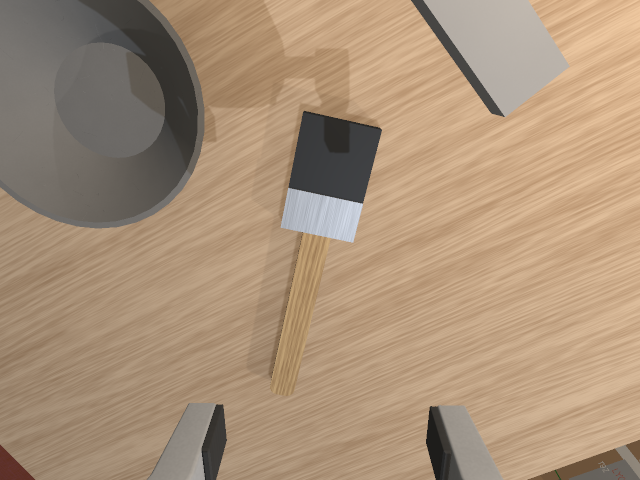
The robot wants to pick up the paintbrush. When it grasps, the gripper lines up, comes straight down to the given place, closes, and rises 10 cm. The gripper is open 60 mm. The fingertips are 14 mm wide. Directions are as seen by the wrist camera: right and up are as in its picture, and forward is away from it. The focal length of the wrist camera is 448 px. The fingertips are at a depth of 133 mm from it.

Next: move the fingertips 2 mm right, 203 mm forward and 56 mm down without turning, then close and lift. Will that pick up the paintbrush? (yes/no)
no

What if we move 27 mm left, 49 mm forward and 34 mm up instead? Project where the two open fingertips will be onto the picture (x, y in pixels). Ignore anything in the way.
[183, 290] and [331, 290]

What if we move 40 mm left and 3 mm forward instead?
[95, 417] and [291, 419]

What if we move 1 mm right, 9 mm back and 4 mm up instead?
[222, 419] and [439, 421]

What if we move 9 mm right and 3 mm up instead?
[256, 412] and [458, 414]
